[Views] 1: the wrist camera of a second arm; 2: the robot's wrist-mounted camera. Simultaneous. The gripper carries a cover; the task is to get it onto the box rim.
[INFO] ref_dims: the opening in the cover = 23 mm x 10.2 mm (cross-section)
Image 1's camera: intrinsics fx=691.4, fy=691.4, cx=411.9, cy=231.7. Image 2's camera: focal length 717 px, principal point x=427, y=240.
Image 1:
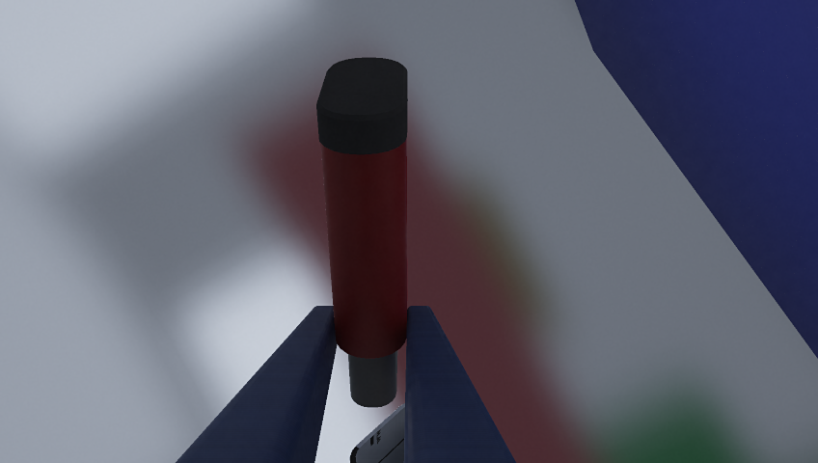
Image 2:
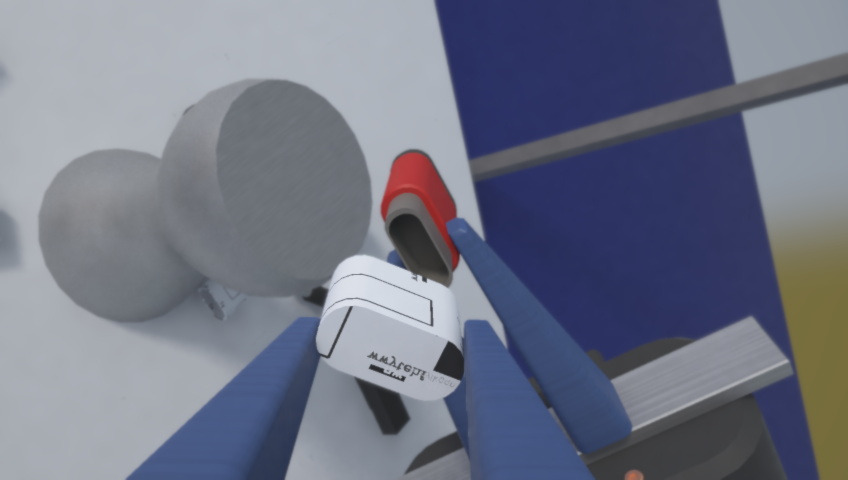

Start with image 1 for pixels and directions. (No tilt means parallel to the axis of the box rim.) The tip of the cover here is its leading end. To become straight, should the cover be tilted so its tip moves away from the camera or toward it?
It should be tilted so its tip moves toward the camera.
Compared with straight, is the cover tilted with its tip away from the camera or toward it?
It's tilted with its tip away from the camera.
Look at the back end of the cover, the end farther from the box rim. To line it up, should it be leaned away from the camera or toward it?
Away
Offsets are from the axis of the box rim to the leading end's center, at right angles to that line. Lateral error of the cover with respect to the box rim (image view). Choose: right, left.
Right
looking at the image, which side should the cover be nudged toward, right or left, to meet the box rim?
left
